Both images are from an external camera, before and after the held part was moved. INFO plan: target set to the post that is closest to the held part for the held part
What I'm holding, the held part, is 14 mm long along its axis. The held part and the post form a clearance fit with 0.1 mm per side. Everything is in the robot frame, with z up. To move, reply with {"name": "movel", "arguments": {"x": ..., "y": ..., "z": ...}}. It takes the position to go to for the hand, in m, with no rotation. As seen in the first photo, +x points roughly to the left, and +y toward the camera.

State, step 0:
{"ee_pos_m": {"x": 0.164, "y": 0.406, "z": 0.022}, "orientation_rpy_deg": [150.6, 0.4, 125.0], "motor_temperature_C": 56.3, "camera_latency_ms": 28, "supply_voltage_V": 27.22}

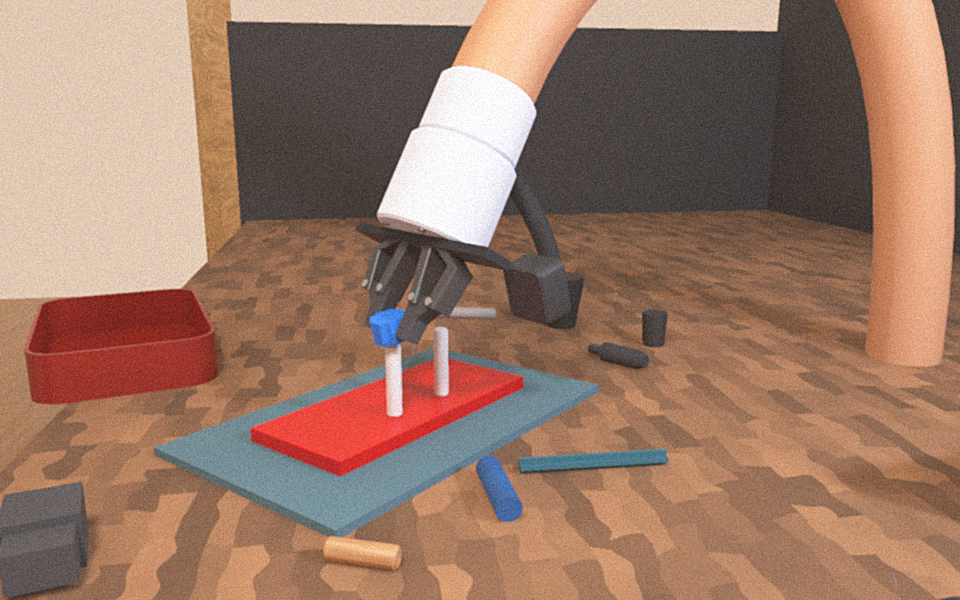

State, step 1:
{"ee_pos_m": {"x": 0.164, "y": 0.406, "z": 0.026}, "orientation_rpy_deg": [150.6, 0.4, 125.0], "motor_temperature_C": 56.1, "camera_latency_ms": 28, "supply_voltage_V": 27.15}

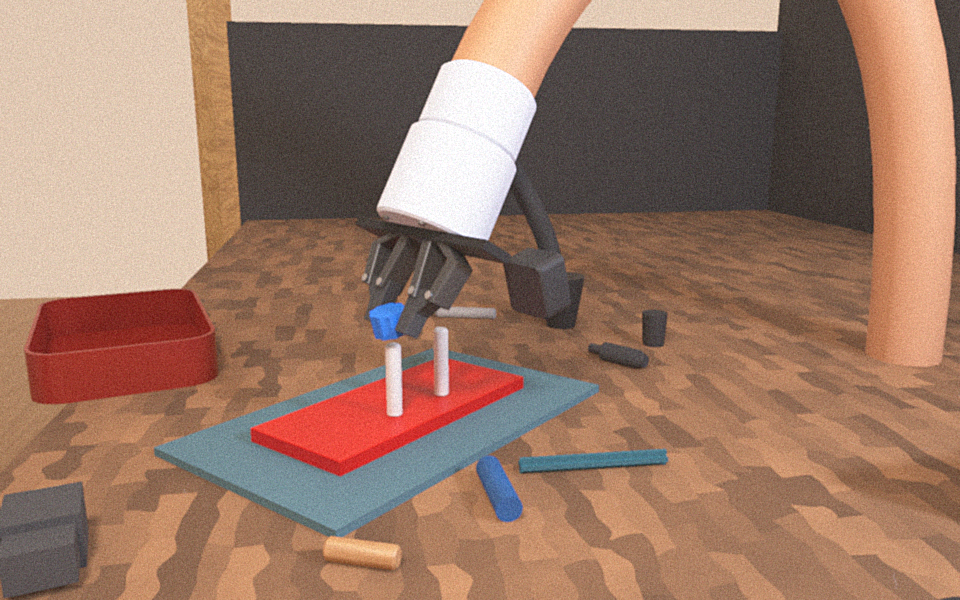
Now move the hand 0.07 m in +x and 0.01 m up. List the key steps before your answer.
Now at {"x": 0.164, "y": 0.406, "z": 0.026}
Move by {"x": 0.070, "y": 0.000, "z": 0.010}
x: 0.164 + 0.070 = 0.234
y: 0.406 + 0.000 = 0.406
z: 0.026 + 0.010 = 0.036
Final answer: {"name": "movel", "arguments": {"x": 0.234, "y": 0.406, "z": 0.036}}

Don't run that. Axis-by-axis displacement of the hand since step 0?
{"x": 0.000, "y": 0.000, "z": 0.004}
